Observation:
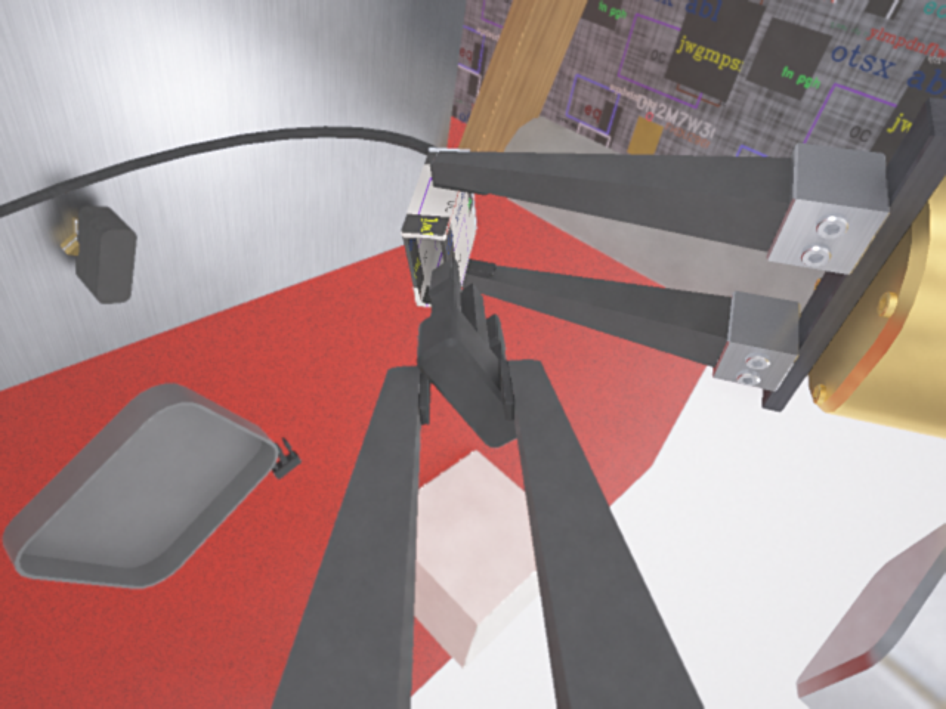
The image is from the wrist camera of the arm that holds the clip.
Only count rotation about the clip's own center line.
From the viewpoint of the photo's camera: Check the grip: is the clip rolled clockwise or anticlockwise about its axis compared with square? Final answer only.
anticlockwise
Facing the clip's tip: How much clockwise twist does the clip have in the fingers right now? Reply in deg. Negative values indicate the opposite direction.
+31
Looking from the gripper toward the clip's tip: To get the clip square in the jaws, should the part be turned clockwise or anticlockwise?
clockwise
